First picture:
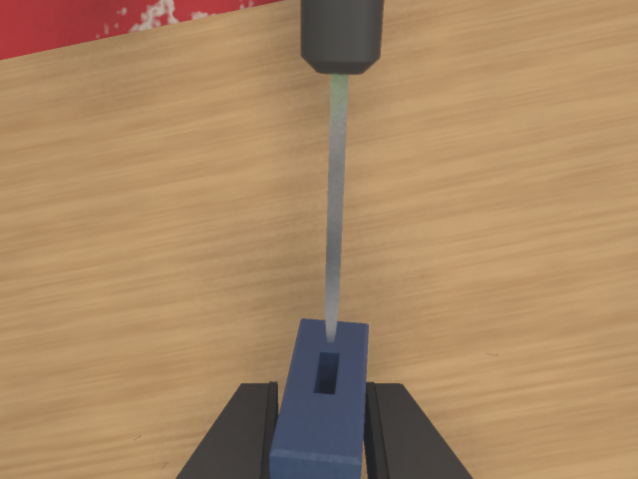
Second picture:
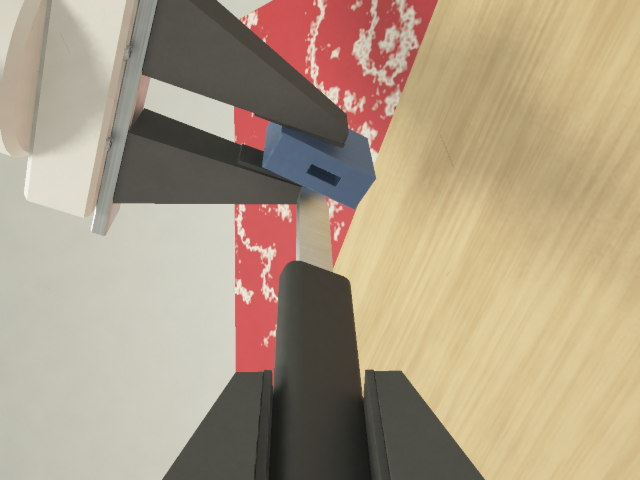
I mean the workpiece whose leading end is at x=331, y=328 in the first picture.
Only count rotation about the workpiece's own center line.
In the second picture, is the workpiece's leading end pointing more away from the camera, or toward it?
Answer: Away
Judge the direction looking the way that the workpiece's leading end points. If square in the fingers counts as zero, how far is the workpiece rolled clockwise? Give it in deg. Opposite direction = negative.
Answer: +24.8
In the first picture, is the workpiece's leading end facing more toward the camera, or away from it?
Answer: Away
